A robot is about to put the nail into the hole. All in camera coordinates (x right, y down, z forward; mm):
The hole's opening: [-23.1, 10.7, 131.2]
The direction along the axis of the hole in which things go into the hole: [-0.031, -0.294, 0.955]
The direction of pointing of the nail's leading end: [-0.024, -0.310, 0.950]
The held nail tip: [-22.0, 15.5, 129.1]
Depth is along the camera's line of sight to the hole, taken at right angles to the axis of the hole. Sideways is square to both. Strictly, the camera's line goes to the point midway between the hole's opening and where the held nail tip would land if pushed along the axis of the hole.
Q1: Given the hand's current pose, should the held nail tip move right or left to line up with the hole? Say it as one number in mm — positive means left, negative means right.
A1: 2
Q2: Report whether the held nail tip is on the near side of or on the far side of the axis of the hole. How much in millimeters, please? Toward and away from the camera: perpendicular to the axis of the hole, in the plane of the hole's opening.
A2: 3 mm to the far side
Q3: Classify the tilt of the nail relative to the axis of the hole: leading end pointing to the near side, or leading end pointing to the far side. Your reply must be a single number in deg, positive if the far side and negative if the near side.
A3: -1
